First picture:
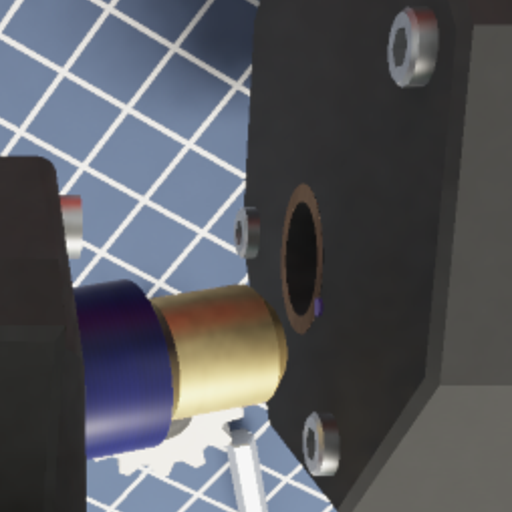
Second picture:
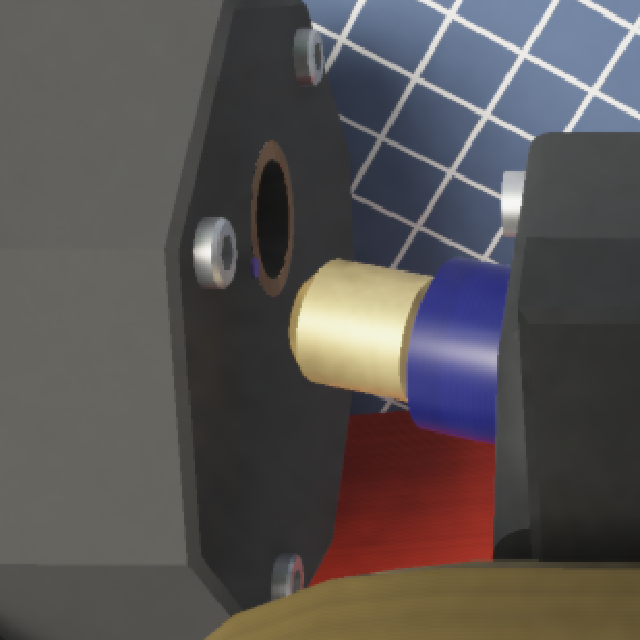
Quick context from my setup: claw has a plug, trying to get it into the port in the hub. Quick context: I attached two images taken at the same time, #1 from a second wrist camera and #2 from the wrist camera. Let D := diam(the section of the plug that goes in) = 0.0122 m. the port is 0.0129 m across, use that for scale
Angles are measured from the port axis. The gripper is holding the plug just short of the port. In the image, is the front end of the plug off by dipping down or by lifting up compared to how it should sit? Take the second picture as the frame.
up

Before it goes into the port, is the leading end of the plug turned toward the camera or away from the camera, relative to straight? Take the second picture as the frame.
away

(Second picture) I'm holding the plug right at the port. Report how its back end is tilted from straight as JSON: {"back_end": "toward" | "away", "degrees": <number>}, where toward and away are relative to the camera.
{"back_end": "toward", "degrees": 13}

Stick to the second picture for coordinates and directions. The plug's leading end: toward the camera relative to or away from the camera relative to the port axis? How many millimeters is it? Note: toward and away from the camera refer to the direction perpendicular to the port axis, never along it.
toward, 13 mm

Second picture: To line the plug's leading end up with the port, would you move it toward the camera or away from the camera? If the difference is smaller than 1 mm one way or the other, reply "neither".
away

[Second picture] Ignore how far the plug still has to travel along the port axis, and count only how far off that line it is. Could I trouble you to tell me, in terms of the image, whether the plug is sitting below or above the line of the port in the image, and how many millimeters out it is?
Below, 10 mm
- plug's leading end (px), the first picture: [265, 340]
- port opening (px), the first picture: [301, 259]
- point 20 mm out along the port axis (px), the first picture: [121, 258]
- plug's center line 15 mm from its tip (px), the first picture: [127, 364]
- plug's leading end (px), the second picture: [311, 317]
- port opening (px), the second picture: [273, 219]
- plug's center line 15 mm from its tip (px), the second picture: [454, 345]
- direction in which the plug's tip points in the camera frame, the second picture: [-0.96, -0.17, 0.22]
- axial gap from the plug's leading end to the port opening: 7 mm
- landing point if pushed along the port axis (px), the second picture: [236, 317]
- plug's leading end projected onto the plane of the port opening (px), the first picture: [338, 341]
